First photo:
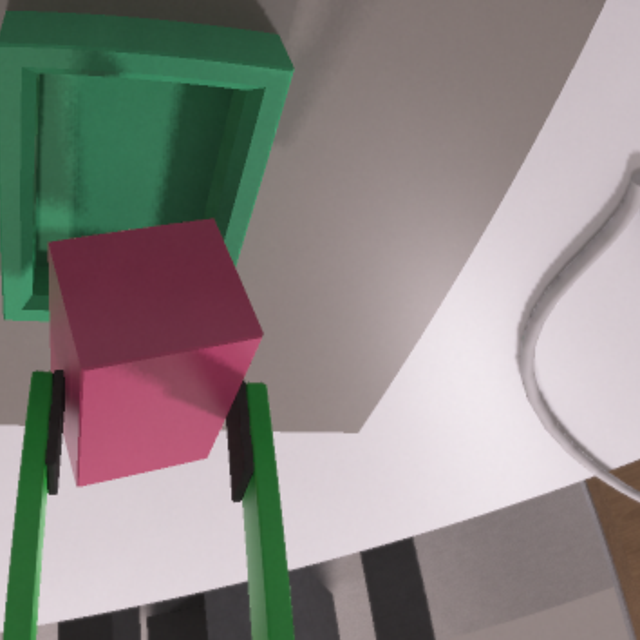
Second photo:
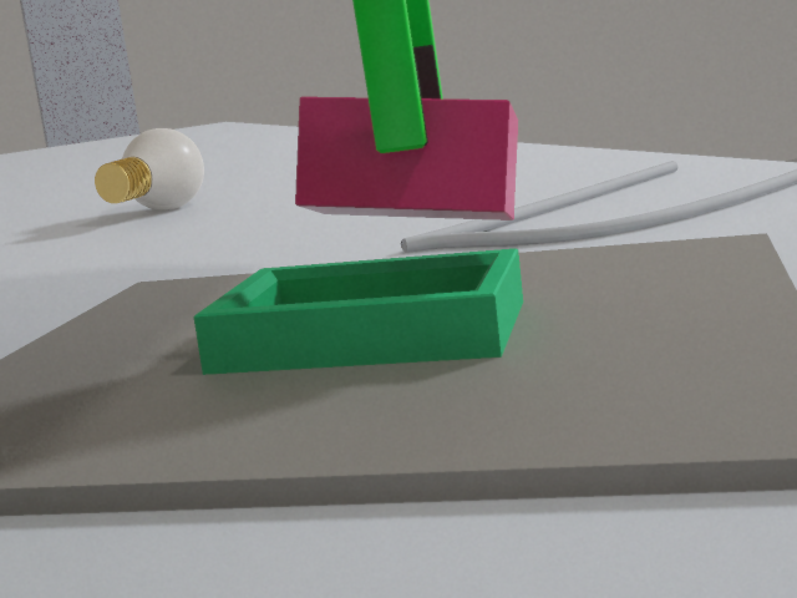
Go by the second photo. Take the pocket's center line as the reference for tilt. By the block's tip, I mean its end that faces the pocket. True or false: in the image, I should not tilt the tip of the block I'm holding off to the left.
True

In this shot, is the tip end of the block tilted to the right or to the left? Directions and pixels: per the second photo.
It's tilted to the left.

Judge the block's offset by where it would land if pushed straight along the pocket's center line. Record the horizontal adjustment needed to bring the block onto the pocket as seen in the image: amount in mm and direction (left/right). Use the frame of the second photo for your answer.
10.1 mm left

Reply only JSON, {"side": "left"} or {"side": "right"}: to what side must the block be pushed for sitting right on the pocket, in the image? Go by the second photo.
{"side": "left"}

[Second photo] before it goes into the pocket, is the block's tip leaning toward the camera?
yes

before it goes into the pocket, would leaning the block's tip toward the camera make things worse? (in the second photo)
yes

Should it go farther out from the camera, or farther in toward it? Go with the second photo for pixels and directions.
Farther out from the camera, 2.5 mm.

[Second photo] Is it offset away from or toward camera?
Toward
